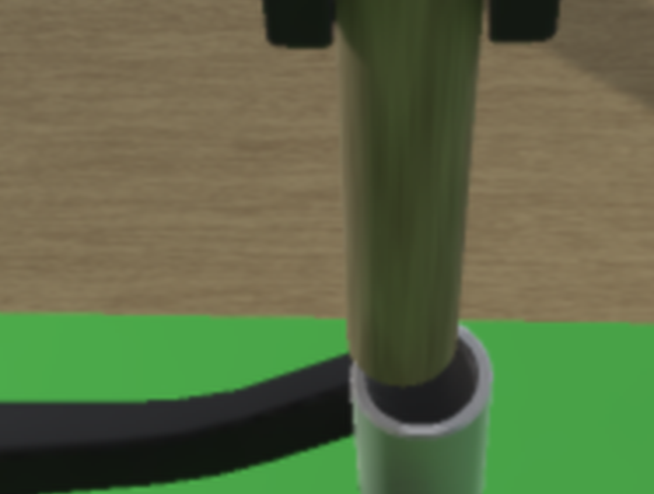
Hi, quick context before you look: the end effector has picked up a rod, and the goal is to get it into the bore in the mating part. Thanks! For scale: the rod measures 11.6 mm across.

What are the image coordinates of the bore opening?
[421, 374]
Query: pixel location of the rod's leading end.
[402, 341]
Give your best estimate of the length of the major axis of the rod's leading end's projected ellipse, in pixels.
98
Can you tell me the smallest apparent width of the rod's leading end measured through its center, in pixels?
85
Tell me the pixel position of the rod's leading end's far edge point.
[401, 298]
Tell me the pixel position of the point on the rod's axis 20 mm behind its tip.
[404, 216]
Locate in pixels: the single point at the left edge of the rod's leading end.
[353, 341]
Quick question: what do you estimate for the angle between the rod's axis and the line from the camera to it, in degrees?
33
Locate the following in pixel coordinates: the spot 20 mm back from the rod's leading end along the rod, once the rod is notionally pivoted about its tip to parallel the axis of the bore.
[399, 216]
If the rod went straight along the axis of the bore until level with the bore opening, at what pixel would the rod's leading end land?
[402, 352]
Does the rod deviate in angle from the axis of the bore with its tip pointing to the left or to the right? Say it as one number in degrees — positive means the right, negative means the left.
-1
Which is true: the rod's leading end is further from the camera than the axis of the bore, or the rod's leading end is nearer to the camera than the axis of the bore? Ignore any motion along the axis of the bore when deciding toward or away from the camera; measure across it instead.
Further
